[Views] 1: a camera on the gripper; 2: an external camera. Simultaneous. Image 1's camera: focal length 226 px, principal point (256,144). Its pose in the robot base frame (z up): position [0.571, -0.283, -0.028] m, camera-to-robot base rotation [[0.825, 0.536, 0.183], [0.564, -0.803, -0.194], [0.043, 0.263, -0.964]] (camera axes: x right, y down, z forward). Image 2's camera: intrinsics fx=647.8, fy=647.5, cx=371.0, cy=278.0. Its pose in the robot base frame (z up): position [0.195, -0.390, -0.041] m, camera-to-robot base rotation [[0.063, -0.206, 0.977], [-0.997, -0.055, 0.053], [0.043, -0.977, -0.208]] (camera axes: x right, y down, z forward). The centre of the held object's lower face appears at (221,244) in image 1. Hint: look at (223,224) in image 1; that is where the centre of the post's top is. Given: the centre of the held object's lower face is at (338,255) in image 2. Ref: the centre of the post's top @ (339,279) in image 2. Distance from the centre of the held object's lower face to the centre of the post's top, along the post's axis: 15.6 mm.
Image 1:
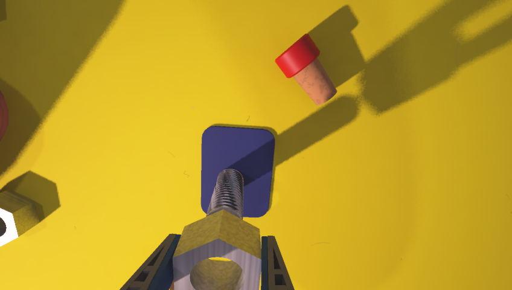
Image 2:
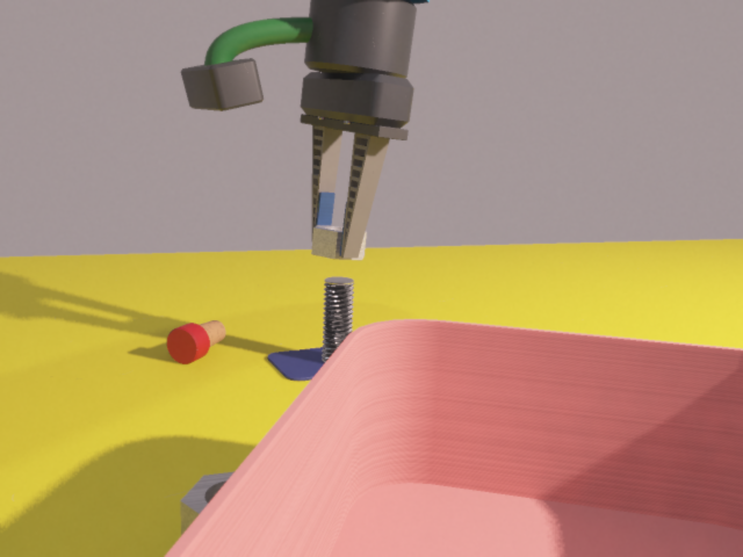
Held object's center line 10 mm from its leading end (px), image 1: (219,262)
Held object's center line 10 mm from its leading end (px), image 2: (339,240)
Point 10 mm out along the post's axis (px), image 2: (339,264)
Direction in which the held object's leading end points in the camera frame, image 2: [-0.10, 0.98, 0.17]
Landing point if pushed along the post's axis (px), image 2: (337,279)
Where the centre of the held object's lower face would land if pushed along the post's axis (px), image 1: (225,223)
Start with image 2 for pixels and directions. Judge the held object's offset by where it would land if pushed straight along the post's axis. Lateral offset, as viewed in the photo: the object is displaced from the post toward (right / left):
Left
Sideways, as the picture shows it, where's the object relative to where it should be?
Too far left
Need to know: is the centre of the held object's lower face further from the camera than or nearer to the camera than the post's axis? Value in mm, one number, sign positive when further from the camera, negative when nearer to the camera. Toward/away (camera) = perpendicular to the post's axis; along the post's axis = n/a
0
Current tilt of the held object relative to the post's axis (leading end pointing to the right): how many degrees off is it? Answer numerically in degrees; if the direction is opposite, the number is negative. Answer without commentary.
-4
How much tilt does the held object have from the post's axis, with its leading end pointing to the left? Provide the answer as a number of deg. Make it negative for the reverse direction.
4
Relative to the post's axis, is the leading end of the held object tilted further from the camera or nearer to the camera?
Nearer
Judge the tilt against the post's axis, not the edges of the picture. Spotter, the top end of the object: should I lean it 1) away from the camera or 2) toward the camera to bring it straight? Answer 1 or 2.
2
